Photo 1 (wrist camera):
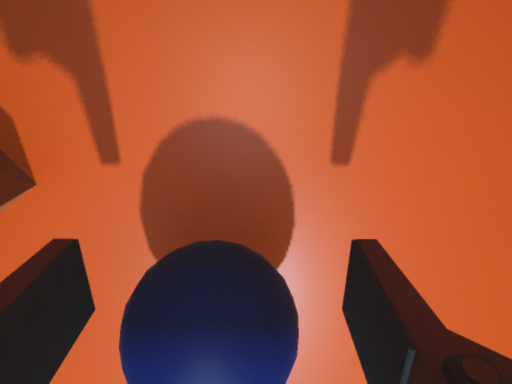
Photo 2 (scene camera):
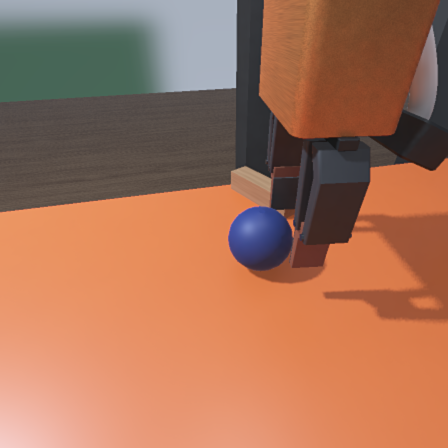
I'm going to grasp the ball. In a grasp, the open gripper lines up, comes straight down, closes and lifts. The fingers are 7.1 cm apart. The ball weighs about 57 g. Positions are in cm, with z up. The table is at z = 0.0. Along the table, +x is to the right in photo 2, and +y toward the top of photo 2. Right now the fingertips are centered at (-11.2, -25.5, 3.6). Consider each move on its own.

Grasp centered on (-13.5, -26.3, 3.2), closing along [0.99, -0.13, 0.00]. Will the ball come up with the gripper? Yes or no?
Yes

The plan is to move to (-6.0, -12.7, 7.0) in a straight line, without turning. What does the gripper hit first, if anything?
Nothing

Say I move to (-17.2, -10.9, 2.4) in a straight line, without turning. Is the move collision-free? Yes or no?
No

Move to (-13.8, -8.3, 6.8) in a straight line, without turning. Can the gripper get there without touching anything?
No.
